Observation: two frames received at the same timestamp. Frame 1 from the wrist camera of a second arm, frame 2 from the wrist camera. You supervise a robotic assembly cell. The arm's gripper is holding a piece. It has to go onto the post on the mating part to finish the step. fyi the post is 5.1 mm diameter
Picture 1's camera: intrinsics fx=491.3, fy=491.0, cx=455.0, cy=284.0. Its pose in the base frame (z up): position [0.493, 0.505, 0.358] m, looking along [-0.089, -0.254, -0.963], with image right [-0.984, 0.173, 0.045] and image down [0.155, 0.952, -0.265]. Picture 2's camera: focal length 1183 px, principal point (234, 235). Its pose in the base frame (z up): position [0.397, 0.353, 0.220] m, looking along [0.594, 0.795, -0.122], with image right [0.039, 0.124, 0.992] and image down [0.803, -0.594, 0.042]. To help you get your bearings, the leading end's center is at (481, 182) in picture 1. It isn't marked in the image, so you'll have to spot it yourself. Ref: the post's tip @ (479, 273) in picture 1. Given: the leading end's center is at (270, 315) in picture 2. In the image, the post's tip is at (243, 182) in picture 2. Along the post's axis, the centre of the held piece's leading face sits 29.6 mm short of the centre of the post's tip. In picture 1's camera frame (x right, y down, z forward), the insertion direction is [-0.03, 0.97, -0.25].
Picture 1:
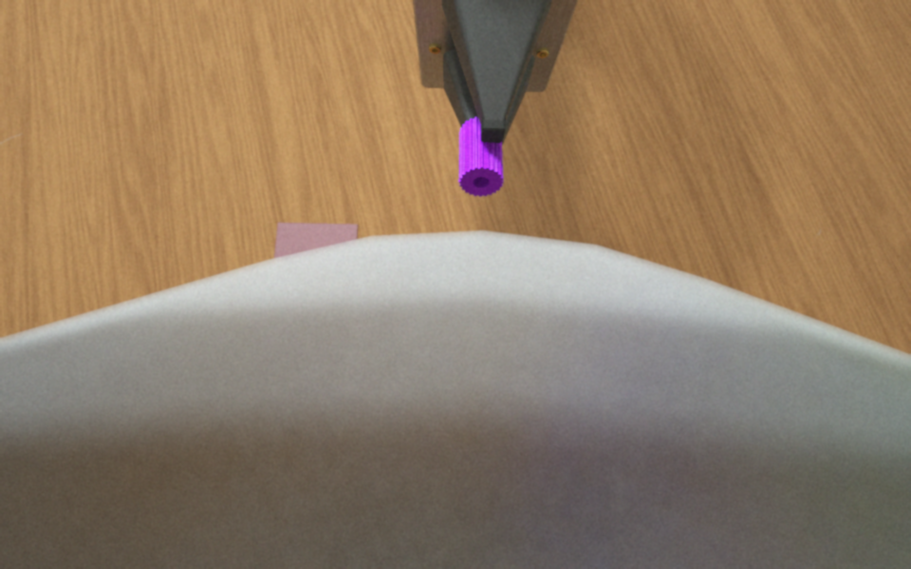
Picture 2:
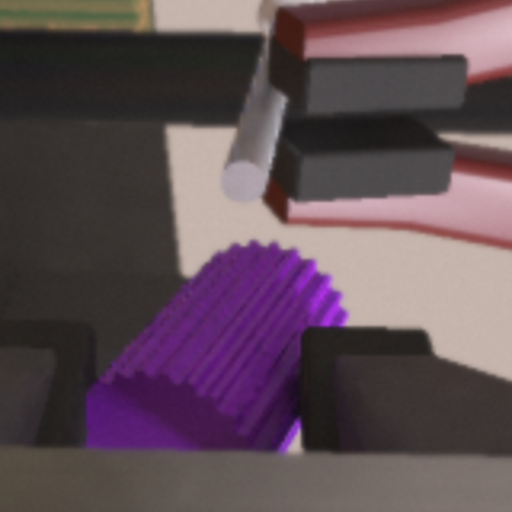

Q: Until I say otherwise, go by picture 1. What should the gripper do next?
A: Swing the piece's back end 15 degrees to the near side, pivoting on its leading end. Move the piece 6 mm to the far side. Then push it straight on.
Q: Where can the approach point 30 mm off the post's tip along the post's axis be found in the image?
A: (480, 188)
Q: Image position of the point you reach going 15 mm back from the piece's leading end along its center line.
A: (480, 149)
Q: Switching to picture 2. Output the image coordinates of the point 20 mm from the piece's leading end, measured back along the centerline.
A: (179, 437)
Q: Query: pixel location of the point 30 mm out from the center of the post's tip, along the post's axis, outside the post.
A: (206, 311)
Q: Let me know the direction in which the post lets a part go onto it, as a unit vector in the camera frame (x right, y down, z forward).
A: [0.11, -0.42, 0.90]
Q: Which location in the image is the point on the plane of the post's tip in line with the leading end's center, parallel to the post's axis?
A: (293, 186)
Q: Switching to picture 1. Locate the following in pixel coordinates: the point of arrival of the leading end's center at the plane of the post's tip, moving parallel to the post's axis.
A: (479, 268)
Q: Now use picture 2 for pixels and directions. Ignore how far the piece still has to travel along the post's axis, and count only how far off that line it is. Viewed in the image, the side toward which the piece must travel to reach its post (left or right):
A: Left
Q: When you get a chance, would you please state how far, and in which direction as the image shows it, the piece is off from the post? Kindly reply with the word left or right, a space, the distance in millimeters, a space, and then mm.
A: right 6 mm
